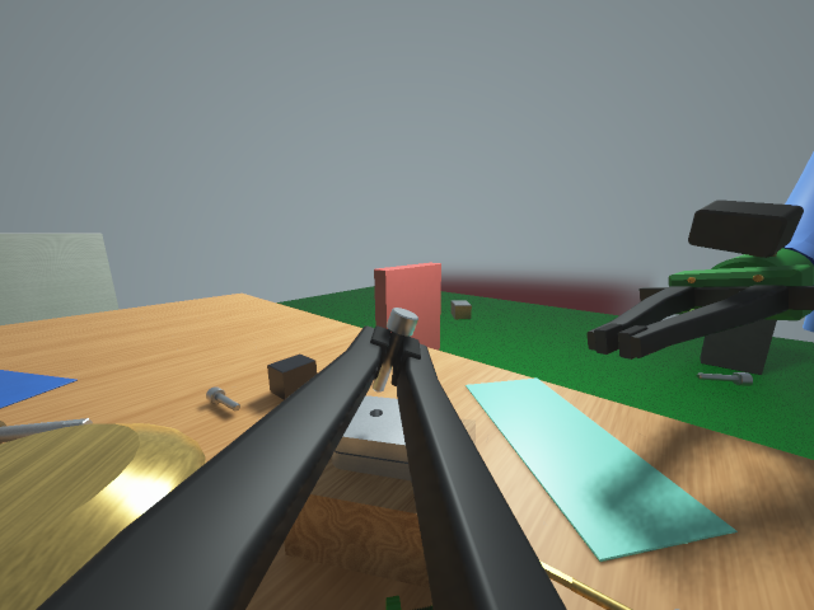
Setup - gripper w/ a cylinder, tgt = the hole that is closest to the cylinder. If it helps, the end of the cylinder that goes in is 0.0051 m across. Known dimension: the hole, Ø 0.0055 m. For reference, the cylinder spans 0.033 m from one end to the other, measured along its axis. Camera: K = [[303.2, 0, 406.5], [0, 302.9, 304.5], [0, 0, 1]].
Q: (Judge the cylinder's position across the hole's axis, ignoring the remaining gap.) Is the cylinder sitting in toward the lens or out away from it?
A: in
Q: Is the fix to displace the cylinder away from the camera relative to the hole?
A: Yes
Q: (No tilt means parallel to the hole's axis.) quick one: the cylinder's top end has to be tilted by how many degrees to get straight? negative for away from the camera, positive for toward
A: -3°
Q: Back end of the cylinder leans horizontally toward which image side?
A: Right
